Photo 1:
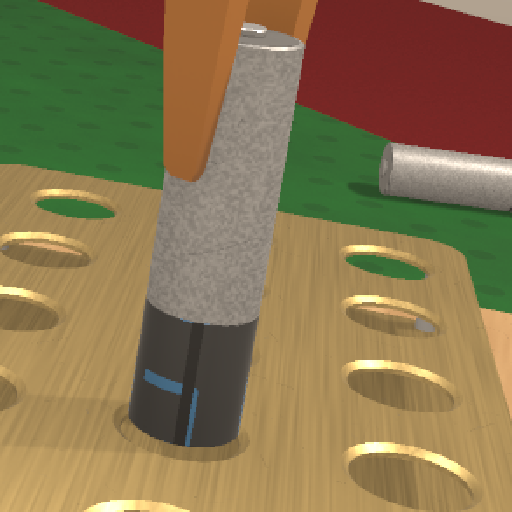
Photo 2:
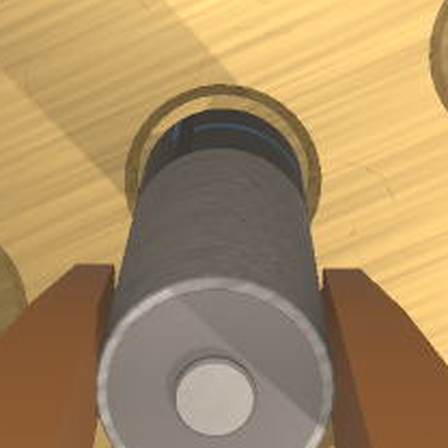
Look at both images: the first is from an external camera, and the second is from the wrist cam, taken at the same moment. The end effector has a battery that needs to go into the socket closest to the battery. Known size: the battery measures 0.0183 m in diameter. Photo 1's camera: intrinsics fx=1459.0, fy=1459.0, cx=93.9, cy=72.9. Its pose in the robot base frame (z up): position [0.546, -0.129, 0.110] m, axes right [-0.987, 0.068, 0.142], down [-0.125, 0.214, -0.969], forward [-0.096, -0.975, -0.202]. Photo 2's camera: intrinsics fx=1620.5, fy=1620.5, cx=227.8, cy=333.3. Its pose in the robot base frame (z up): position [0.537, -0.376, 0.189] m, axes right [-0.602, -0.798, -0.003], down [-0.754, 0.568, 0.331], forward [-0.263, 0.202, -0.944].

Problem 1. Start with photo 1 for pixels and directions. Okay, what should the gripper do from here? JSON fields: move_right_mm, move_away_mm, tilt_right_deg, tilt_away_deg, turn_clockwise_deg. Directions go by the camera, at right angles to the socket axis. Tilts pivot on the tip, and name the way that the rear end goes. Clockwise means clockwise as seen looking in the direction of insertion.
{"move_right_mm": -0.2, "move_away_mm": 0.1, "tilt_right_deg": 0, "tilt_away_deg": 0, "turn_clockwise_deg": 0}
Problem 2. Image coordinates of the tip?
[183, 422]
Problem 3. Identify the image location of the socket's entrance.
[180, 428]
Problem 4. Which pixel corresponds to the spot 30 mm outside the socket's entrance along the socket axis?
[209, 254]
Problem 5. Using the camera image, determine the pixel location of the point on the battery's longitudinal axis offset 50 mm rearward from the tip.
[230, 127]
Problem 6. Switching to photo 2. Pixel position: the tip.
[222, 187]
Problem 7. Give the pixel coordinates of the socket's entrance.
[222, 182]
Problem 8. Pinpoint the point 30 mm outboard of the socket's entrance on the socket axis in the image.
[221, 257]
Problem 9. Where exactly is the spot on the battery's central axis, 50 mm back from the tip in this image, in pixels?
[217, 329]
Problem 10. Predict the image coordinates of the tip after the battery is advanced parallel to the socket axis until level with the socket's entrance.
[222, 184]
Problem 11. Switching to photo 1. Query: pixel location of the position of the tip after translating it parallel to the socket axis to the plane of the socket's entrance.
[182, 429]
